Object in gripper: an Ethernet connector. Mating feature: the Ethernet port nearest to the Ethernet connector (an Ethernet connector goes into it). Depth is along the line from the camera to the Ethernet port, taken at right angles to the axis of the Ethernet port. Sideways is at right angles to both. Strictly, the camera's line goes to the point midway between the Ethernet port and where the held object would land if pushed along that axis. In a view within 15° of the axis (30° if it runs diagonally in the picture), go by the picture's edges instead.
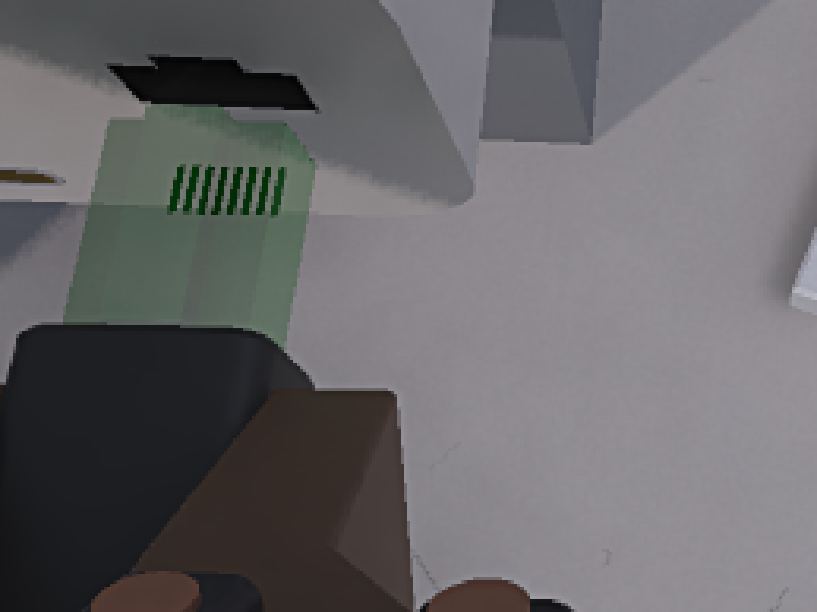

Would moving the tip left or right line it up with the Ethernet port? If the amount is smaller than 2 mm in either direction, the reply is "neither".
neither
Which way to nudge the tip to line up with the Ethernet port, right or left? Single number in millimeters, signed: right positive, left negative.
-0.5
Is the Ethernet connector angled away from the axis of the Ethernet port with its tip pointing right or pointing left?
right
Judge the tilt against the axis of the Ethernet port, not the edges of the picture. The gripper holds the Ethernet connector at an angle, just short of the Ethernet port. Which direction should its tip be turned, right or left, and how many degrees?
Left, 2 degrees
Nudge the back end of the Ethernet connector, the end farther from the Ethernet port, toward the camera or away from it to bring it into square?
Away from it
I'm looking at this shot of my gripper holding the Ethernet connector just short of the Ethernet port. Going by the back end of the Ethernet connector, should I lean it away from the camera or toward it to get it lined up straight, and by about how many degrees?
Away from the camera, 5°
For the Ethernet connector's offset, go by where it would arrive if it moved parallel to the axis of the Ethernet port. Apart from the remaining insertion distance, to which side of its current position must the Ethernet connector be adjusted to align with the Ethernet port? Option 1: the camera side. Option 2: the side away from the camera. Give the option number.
2
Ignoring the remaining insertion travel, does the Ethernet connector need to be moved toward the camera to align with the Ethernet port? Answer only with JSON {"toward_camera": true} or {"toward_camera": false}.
{"toward_camera": false}
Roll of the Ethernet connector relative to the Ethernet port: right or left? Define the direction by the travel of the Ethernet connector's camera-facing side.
left
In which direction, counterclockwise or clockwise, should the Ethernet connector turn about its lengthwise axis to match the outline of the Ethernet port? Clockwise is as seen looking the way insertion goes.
clockwise
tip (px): [216, 139]
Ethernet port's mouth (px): [215, 88]
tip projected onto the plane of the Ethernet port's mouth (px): [225, 80]
